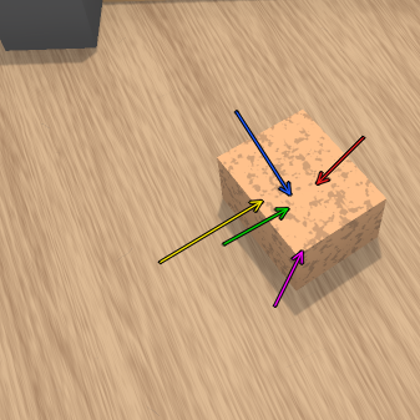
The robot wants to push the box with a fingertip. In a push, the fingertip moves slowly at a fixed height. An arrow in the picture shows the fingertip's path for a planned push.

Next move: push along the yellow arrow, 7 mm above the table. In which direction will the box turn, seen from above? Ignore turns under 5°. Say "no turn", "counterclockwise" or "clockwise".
clockwise
